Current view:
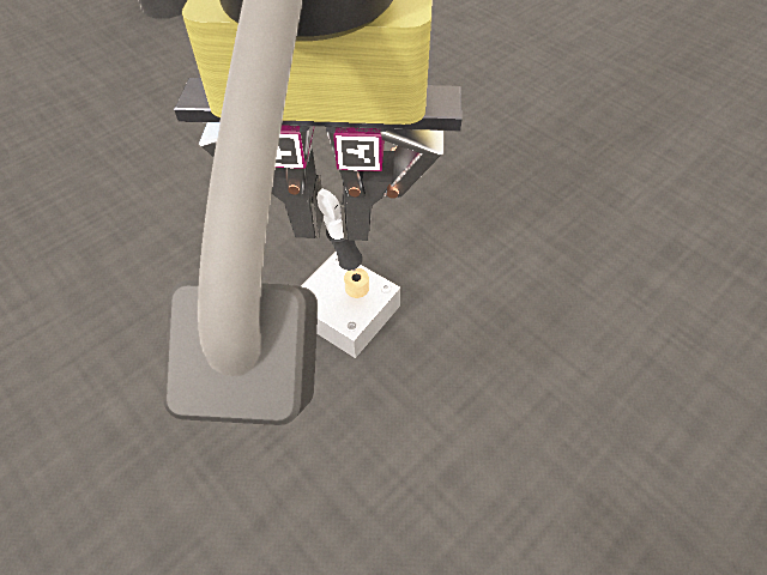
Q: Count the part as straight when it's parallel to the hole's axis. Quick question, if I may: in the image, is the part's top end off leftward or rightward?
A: It is off 10° leftward.
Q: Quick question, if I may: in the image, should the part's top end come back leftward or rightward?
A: It should come back 10° rightward.
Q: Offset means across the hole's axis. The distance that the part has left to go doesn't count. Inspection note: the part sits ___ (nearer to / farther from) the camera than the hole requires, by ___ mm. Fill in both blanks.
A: Farther from, 3.2 mm
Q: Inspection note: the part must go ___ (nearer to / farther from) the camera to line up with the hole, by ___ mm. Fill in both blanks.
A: Nearer to, 3.2 mm
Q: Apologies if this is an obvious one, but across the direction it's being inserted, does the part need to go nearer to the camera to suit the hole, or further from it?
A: nearer
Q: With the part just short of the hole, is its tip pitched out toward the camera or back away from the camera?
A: Back away from the camera
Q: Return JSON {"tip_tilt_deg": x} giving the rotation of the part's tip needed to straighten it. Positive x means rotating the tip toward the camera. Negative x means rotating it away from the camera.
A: {"tip_tilt_deg": 5}
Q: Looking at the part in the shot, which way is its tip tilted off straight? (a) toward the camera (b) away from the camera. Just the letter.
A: b
